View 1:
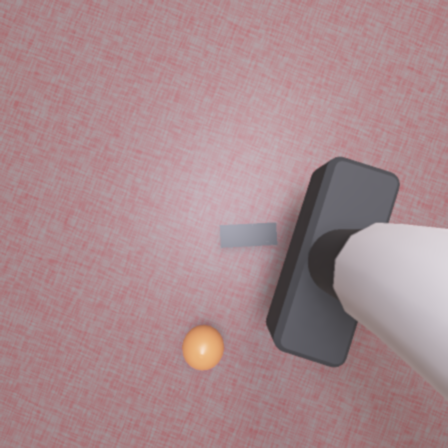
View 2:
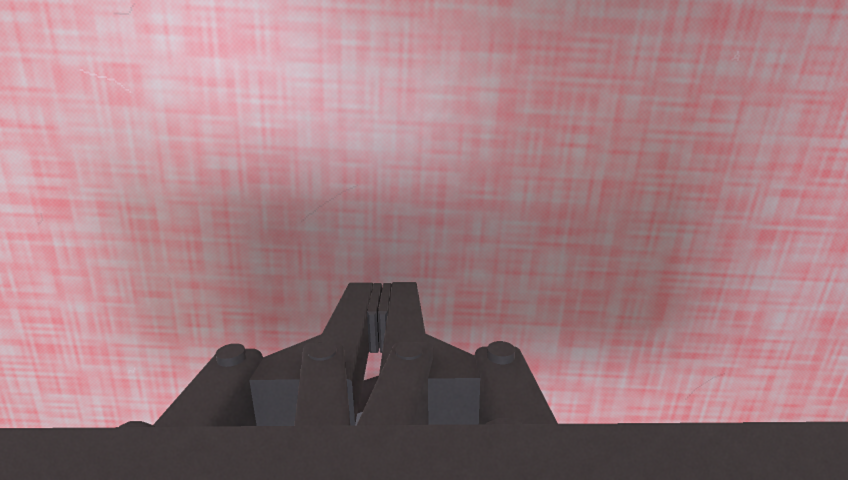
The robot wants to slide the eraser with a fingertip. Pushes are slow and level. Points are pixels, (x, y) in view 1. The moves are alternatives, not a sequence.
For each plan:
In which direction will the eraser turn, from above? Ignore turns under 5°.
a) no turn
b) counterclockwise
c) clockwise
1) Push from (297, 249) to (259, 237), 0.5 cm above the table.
a
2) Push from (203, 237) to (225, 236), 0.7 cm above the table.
a
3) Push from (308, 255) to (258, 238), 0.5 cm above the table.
a
